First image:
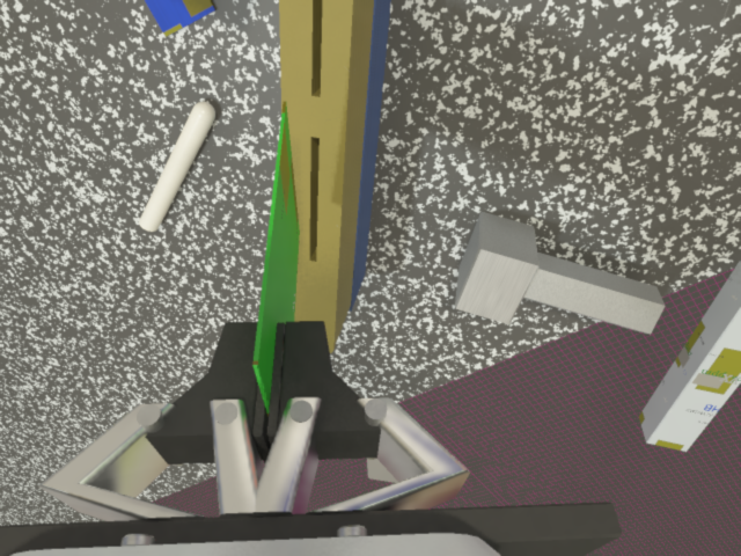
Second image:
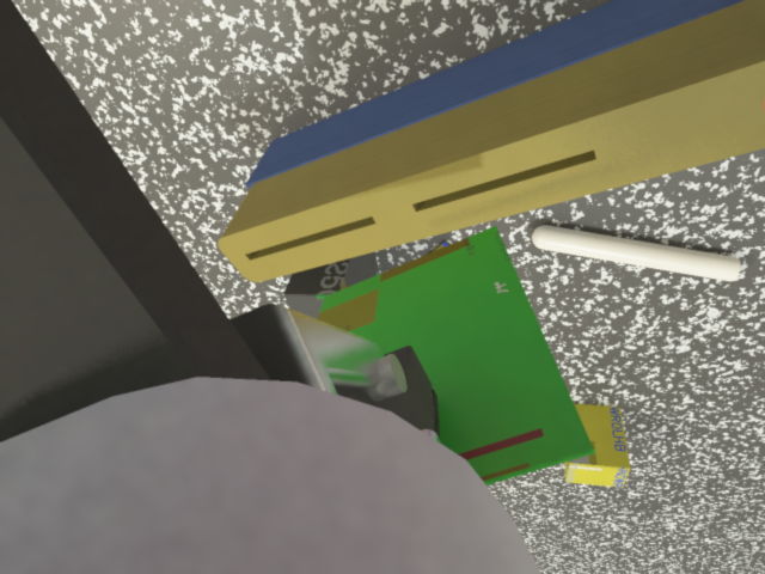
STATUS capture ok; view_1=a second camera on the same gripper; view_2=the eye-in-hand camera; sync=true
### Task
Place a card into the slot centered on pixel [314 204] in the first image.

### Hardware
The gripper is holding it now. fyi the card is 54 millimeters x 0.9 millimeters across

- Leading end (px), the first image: [292, 174]
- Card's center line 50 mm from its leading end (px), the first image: [282, 295]
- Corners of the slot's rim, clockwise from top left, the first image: [311, 136], [319, 138], [316, 261], [309, 260]
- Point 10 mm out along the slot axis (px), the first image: [306, 215]
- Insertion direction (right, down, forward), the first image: [0.20, -0.57, 0.80]
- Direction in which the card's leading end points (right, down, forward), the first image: [-0.05, -0.78, 0.62]
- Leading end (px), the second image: [407, 263]
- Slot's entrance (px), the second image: [497, 183]
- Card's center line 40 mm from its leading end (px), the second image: [405, 336]
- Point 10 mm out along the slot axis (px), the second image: [497, 203]
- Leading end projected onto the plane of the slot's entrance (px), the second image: [419, 204]
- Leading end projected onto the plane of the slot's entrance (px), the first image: [317, 143]

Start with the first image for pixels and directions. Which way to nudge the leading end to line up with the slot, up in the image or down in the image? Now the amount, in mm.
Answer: Down, 26 mm

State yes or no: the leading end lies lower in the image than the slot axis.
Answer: No

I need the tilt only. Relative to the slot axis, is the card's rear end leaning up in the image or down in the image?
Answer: Down

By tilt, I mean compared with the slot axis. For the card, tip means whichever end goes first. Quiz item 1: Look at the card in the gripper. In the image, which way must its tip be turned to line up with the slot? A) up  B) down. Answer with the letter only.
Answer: B

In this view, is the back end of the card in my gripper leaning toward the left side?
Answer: No

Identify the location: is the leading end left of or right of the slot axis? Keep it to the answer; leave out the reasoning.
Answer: Right

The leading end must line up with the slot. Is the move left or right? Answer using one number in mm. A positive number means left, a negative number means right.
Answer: 3

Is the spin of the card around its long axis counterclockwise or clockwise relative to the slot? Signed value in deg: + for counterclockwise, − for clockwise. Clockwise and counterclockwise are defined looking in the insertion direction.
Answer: 1

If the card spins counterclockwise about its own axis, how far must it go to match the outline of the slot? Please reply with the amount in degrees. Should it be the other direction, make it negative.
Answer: -1

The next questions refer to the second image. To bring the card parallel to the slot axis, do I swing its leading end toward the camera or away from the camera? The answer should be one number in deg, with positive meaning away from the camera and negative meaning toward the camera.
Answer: -20

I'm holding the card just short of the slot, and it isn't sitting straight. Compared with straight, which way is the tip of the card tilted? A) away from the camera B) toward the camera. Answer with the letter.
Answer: A
